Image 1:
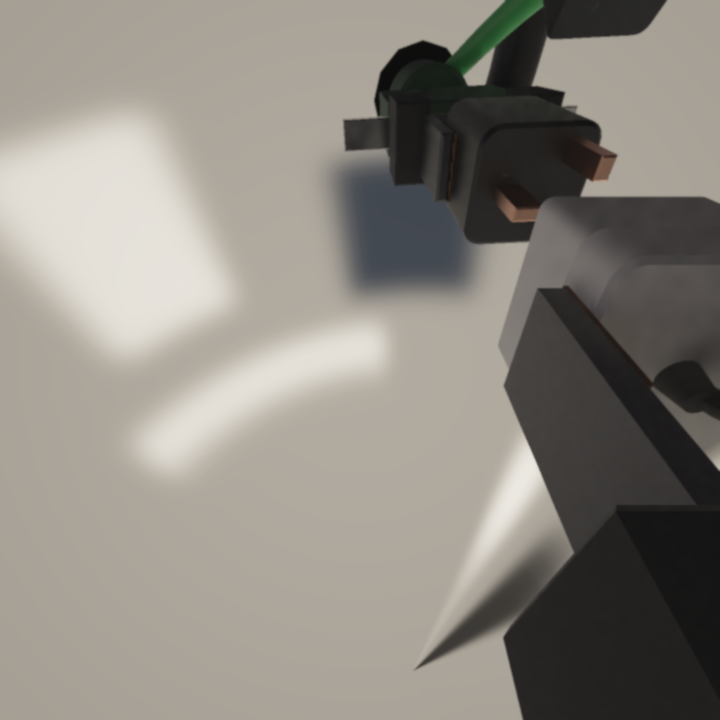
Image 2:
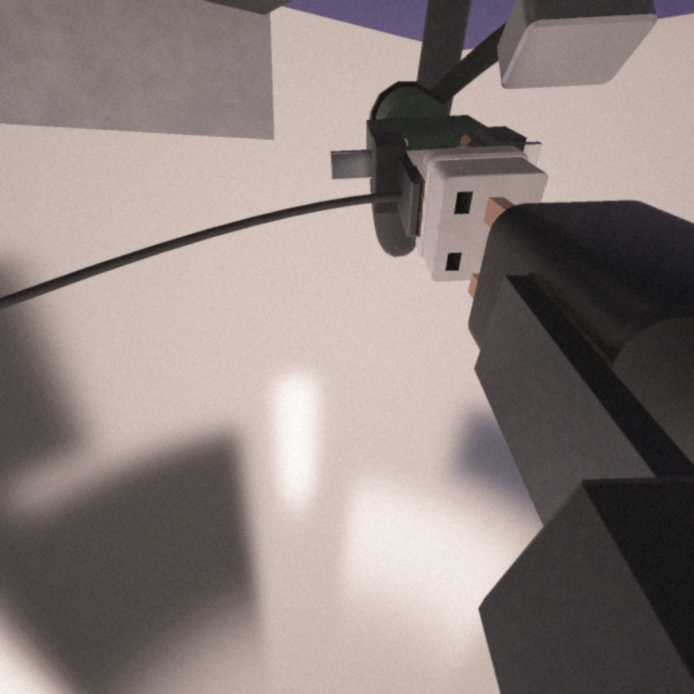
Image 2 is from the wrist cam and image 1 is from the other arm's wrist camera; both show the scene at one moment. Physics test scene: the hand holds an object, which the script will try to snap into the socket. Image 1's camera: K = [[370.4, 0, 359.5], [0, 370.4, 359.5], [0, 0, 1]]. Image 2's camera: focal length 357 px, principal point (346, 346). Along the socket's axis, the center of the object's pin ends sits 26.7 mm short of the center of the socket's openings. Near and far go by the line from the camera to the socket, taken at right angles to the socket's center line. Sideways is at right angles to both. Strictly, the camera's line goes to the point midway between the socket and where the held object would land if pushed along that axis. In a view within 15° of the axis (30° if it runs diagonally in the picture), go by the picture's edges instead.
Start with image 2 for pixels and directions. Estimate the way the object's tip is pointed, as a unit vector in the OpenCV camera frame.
[-0.05, -0.61, 0.79]
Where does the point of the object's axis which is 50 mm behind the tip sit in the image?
(633, 354)
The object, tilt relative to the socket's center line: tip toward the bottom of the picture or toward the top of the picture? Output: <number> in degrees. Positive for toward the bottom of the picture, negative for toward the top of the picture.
3
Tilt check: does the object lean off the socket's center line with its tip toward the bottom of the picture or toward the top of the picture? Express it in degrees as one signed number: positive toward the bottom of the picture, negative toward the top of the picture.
3
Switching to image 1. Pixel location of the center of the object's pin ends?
(555, 213)
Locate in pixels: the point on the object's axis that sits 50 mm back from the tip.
(497, 161)
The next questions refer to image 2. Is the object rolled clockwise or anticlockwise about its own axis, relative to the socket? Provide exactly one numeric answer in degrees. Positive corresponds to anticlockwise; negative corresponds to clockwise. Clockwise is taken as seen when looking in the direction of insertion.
-2
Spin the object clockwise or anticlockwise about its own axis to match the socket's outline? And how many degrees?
Anticlockwise, 2°
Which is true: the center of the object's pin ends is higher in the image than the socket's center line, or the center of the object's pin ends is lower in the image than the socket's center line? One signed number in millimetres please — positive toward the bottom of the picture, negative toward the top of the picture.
-7.2
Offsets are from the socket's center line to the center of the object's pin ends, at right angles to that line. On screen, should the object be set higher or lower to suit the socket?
lower
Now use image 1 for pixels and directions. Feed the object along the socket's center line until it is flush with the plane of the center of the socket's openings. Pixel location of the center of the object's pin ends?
(603, 255)
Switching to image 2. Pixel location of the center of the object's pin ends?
(515, 246)
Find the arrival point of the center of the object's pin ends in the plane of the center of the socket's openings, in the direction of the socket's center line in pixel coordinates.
(487, 212)
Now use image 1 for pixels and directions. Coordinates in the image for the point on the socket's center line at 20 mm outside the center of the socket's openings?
(554, 248)
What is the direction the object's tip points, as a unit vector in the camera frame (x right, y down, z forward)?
[0.05, 0.68, -0.73]
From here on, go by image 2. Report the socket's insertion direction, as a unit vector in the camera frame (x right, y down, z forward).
[-0.01, -0.65, 0.76]
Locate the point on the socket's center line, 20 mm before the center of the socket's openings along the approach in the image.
(503, 258)
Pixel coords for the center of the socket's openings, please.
(484, 233)
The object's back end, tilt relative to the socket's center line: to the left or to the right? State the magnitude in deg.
Right, 3°
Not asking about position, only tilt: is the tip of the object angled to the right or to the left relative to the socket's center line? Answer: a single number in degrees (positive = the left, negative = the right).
3
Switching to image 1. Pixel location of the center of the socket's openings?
(588, 284)
